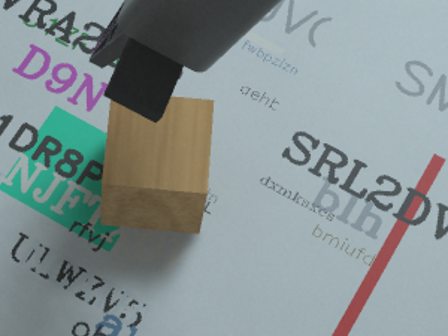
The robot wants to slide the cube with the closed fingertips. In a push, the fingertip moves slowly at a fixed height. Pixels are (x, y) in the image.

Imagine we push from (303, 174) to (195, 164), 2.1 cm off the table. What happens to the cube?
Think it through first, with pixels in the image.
In the image, it goes mostly left.
The center of mass is at (156, 163).
The push's line passes through the center of mass.
Pushing left, through the center of mass, slides it with almost no turn.
Answer: It slides along with almost no turn.
